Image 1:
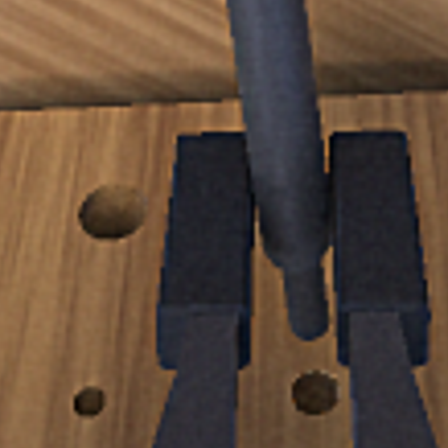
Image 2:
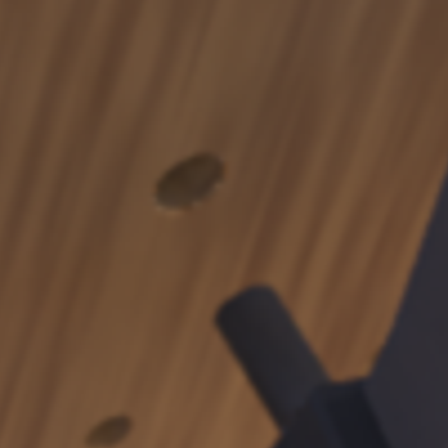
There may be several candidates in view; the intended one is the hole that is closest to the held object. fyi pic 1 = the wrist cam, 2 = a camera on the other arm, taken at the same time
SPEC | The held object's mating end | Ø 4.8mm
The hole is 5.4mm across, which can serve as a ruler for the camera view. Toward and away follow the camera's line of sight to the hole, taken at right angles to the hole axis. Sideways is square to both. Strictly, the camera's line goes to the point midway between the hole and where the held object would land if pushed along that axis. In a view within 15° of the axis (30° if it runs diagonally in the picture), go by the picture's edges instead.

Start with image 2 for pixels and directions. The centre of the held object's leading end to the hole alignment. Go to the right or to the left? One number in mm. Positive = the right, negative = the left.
1.5
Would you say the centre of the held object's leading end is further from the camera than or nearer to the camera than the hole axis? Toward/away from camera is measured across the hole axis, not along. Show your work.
Image 2: tip at (243, 304), hole at (189, 183)
Image 1: tip at (310, 324), hole at (315, 392)
Let g be the gap along the axis, d the offset away from image 2's camera, and s the offset to the right in image 2
s ≈ -1.5 mm
In image 2 it looks 8.3 mm out along the axis: 0.84 g + 0.54 d = 8.3
In image 1 it looks 0.0 mm across the axis (right is positive): -0.52 d - 0.85 s = 0.0
Solving: g = 8.3 mm, d = 2.5 mm
Answer: Further
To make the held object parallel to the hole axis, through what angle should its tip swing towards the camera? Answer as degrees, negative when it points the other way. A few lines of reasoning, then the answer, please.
Tip at (243, 304)
10 mm back along its center line: (324, 436)
If it were straight, that would be at (322, 427)
The difference has a component of 9.7 px further from the camera
At about 7.87 px/mm, that's 9.7 / 7.87 = 1.2 mm
Its rear end leans asin(1.2 / 10) = 7° that way, so its tip points nearer to the camera
Answer: -7
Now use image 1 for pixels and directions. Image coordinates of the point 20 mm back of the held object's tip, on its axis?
(291, 189)
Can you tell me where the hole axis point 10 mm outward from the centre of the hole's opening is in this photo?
(311, 337)
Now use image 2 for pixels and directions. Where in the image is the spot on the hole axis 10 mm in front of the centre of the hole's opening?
(264, 297)
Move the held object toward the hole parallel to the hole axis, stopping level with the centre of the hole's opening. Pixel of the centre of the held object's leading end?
(182, 211)
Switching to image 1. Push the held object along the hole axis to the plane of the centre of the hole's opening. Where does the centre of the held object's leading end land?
(313, 368)
